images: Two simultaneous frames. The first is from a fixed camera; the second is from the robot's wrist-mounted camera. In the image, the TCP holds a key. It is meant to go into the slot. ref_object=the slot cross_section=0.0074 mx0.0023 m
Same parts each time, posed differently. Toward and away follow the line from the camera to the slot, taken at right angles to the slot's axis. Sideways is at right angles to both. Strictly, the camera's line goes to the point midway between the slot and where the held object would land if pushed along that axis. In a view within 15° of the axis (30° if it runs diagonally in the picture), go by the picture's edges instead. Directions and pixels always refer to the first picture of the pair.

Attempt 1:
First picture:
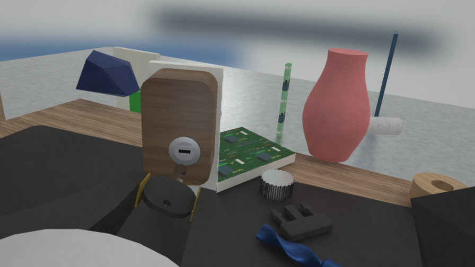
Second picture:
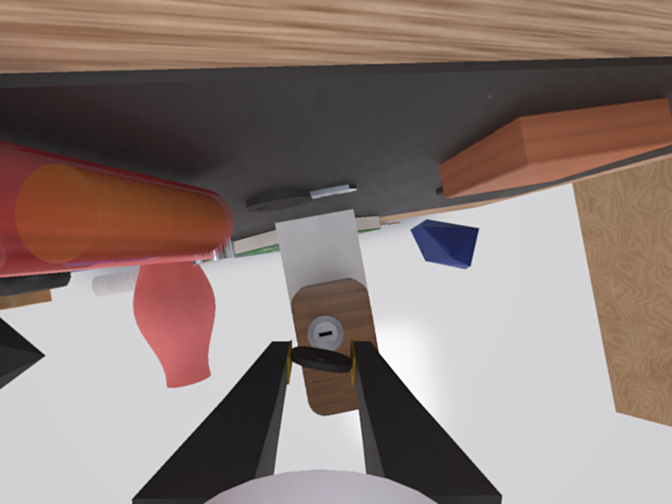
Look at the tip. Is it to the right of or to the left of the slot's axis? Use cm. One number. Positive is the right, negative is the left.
+0.20
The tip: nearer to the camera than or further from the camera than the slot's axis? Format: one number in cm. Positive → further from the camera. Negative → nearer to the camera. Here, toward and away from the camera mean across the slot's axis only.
-0.14
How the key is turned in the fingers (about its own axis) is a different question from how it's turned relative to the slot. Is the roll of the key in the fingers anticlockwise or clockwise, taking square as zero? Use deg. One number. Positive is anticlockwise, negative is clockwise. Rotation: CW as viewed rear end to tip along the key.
-10
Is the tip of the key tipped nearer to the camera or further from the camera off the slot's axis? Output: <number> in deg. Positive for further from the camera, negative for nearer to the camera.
0
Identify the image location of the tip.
(182,165)
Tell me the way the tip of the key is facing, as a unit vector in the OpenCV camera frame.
[0.03, -0.37, 0.93]

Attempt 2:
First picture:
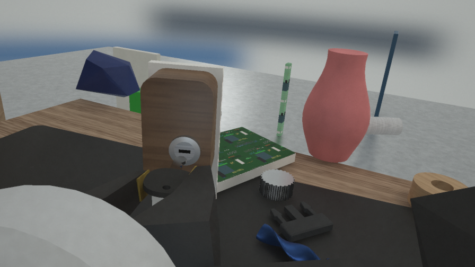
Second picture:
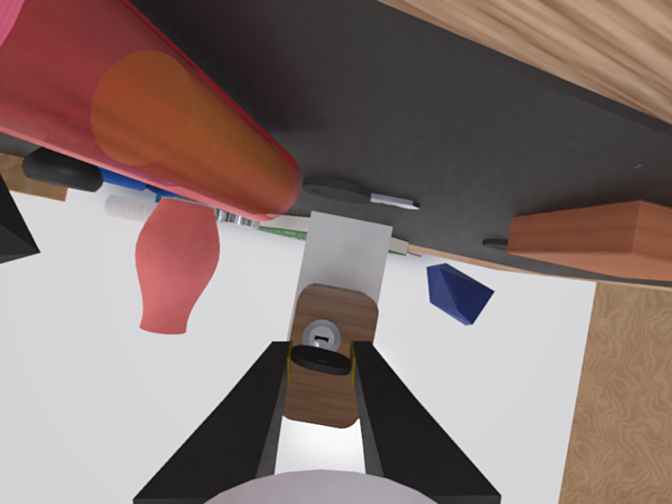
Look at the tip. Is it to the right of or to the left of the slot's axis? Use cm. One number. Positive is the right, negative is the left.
0.00
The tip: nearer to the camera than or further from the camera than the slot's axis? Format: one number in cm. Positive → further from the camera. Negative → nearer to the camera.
+0.01
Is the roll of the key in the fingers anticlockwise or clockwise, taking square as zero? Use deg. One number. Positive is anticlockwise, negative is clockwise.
-13
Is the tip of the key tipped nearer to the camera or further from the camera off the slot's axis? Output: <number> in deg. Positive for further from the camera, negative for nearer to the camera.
+2
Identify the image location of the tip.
(181,157)
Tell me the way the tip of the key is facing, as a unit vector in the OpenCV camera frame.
[0.03, -0.34, 0.94]

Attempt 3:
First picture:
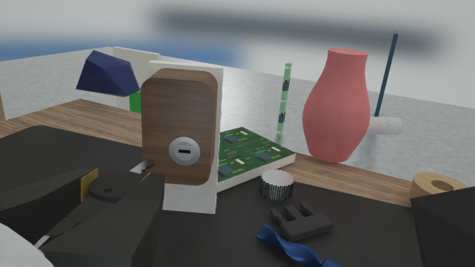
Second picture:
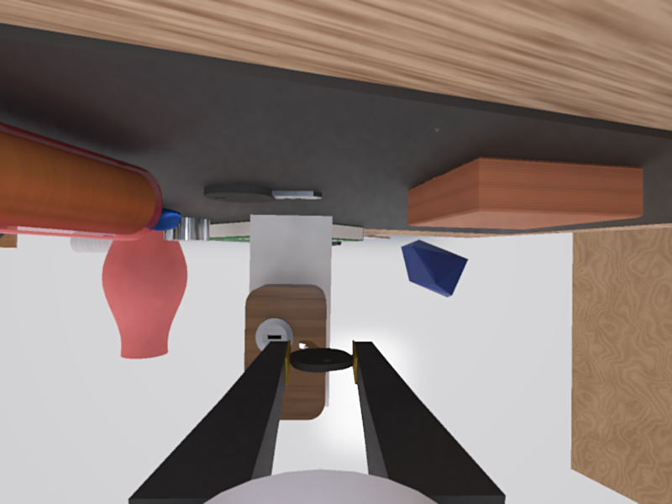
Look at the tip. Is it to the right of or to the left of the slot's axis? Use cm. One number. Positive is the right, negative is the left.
-1.43
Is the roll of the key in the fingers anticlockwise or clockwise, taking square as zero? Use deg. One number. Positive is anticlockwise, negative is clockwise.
0
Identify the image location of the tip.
(152,161)
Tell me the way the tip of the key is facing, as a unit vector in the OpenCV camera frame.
[0.31, -0.31, 0.90]
